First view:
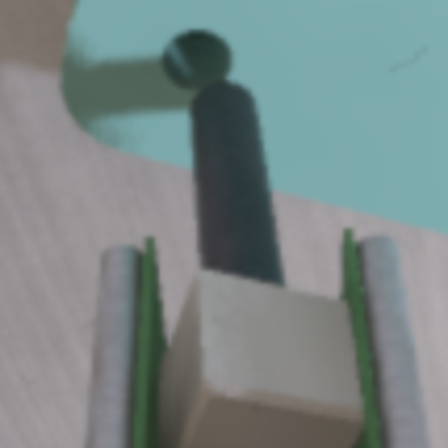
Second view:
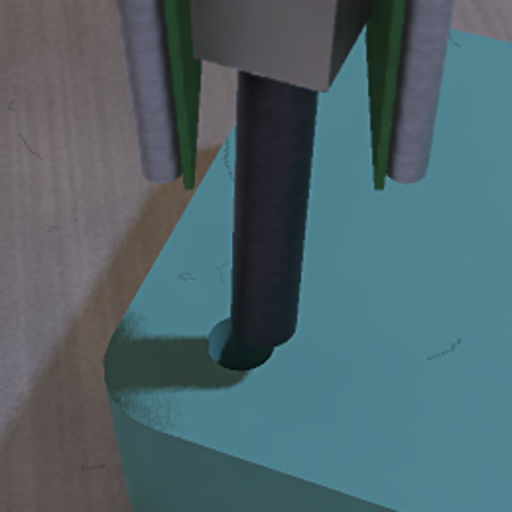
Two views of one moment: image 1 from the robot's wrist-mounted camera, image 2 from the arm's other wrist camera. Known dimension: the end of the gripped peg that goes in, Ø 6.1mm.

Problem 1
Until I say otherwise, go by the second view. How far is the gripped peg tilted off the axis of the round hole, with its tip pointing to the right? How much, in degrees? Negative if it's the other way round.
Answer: -3
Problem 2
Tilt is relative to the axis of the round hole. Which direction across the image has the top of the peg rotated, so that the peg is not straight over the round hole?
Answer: Right
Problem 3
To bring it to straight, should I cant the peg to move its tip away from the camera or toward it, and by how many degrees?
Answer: Tip away from the camera, 4°
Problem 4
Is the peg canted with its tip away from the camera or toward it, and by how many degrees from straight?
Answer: Tip toward the camera, 4°
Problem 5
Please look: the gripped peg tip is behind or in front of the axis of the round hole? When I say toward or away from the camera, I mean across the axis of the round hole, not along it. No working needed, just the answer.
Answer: in front
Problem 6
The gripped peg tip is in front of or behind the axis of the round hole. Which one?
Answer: in front
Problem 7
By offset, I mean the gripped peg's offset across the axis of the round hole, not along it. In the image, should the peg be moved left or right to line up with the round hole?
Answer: Left
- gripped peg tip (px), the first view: (223, 111)
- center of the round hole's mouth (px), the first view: (197, 60)
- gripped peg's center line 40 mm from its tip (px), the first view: (260, 439)
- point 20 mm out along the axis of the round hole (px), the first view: (196, 192)
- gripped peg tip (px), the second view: (263, 322)
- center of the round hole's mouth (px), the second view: (241, 342)
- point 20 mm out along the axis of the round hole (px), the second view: (236, 200)
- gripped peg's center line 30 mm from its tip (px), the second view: (280, 49)
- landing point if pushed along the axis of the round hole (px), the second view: (263, 359)
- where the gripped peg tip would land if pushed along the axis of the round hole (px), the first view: (222, 77)
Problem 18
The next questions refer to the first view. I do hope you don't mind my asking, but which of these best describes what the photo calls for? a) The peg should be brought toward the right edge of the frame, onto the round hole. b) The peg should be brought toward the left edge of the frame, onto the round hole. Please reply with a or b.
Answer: b
